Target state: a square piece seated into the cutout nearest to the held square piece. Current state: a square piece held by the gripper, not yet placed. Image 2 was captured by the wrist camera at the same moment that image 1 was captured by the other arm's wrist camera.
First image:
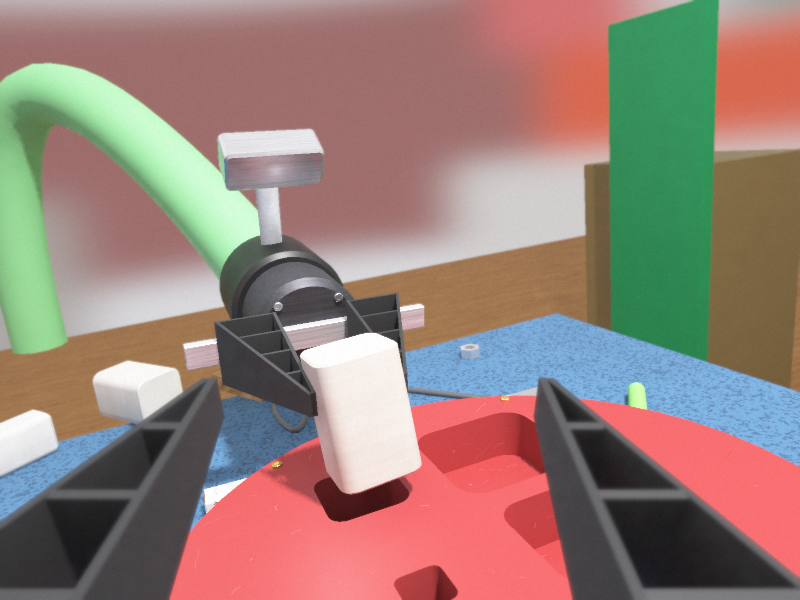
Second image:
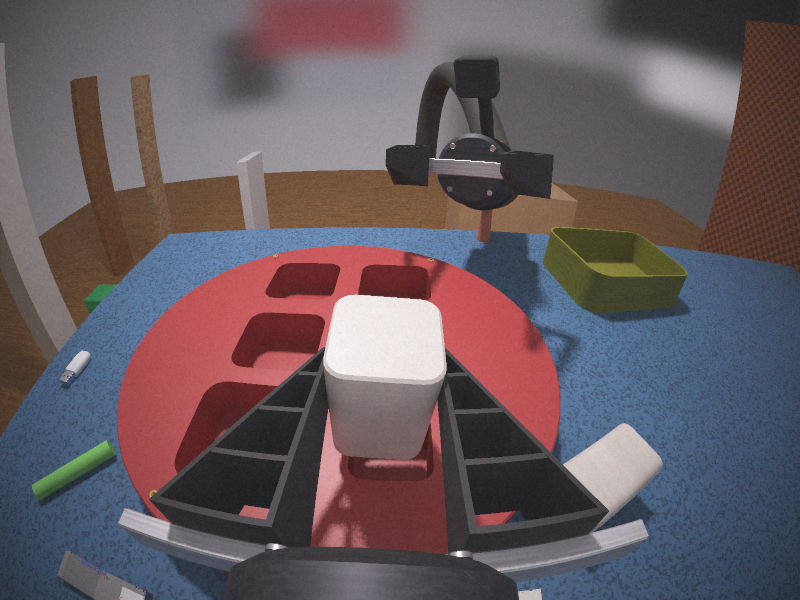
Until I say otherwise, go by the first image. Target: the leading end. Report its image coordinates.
x=373, y=468
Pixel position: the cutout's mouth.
x=360, y=490
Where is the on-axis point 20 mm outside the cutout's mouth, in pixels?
x=355, y=452
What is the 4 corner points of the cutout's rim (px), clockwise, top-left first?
x=310, y=483, x=384, y=460, x=414, y=498, x=332, y=526
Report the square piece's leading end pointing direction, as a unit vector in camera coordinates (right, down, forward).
[0.19, 0.97, 0.17]
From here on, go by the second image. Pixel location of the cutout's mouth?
x=391, y=444
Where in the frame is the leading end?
x=378, y=420
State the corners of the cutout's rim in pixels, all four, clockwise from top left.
x=353, y=411, x=430, y=413, x=434, y=480, x=346, y=478
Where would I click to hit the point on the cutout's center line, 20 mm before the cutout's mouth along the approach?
x=392, y=419
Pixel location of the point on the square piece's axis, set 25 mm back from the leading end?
x=381, y=390
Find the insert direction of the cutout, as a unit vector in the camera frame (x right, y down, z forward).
[-0.04, 0.82, 0.56]
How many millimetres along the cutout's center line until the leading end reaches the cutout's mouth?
12 mm
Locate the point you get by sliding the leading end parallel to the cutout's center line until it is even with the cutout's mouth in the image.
x=378, y=435
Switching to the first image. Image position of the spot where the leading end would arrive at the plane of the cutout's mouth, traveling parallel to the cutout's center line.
x=376, y=491
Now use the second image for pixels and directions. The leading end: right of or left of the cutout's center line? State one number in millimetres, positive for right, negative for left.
-6
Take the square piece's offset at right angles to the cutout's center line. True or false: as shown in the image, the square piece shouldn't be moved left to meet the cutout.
True
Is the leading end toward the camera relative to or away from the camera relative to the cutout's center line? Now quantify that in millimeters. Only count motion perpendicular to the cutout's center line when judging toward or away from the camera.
5 mm away
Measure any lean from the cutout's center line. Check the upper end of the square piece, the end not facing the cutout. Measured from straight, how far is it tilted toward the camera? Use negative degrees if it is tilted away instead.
7°
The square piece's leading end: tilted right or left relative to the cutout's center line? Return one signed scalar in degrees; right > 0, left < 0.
-3
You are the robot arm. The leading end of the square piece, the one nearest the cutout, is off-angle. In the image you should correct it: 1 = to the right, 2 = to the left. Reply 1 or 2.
1
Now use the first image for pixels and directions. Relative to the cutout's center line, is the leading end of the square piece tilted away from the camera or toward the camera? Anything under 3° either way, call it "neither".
Toward
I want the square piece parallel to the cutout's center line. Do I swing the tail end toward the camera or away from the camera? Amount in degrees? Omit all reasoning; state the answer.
6° toward
